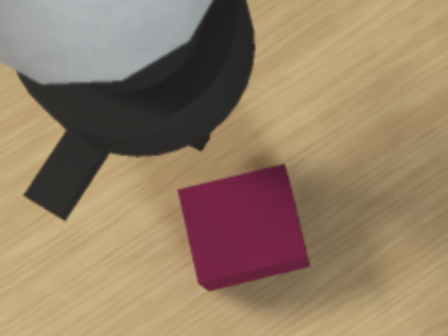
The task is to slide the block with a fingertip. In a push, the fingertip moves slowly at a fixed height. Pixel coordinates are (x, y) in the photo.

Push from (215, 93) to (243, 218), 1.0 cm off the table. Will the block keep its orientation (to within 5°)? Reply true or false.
true
